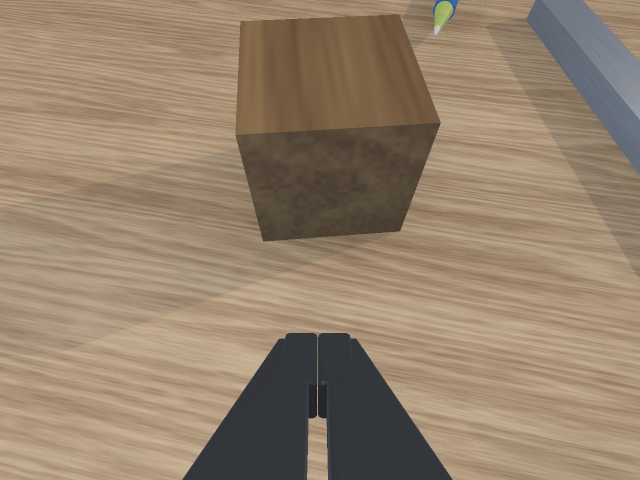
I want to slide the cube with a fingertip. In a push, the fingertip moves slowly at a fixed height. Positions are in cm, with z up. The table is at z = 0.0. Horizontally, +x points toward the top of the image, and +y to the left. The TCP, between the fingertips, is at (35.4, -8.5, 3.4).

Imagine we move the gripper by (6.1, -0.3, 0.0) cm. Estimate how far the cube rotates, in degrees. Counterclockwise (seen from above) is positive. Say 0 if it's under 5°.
0

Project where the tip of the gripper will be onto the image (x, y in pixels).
(327, 163)

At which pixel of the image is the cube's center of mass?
(326, 135)
